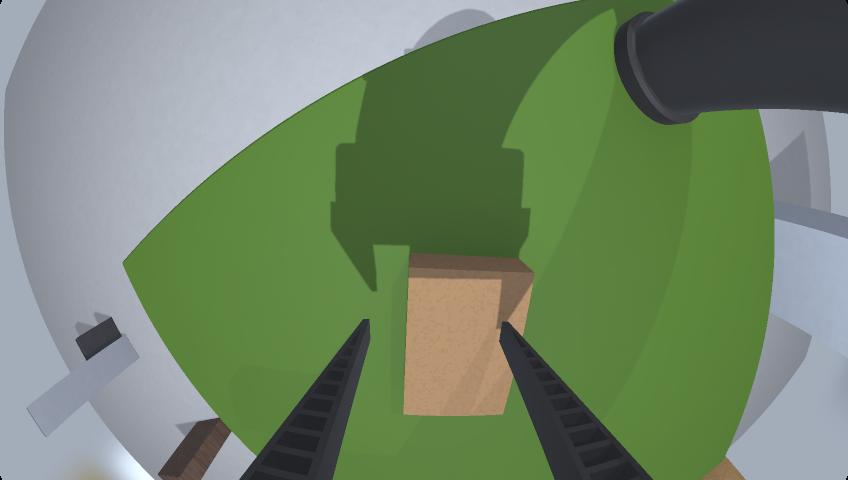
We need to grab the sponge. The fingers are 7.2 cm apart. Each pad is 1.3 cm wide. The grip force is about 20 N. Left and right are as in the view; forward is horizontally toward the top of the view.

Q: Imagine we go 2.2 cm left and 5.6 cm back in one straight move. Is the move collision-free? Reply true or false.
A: true
